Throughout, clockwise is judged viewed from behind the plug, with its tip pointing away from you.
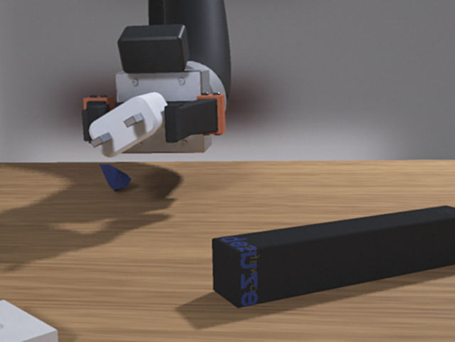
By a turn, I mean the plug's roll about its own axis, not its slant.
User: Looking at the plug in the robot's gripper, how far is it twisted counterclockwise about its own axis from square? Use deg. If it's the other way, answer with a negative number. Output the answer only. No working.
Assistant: -29
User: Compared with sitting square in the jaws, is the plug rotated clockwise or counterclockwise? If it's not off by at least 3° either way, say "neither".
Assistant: clockwise
